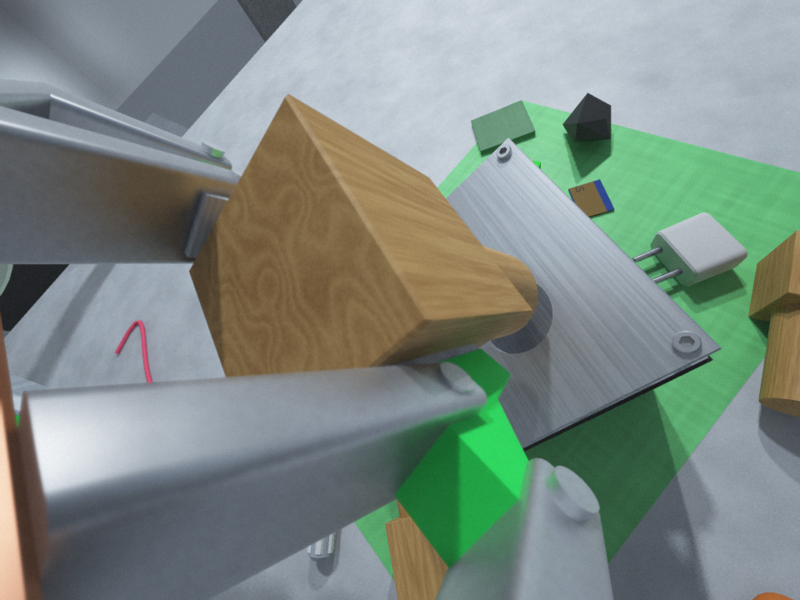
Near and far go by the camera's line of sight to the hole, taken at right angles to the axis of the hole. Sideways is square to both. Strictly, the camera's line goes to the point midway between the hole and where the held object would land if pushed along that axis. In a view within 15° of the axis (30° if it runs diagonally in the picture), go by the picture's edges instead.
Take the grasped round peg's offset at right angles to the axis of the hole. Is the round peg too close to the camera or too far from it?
Too far
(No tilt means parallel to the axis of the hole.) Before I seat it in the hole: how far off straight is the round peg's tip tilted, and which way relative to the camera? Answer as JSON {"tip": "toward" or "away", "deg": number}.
{"tip": "away", "deg": 7.9}
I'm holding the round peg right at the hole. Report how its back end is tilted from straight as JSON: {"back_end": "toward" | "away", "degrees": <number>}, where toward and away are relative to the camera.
{"back_end": "toward", "degrees": 7.9}
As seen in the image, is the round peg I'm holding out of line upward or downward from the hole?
upward
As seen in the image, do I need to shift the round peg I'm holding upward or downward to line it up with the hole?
downward
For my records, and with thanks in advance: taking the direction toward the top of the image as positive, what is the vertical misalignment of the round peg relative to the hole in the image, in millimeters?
+3.9 mm
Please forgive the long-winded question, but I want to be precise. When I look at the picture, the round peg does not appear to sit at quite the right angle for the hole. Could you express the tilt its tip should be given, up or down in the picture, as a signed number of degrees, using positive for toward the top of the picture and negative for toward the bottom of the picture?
-8.7°
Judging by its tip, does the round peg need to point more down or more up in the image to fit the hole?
down
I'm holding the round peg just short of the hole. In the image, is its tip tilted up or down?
Up
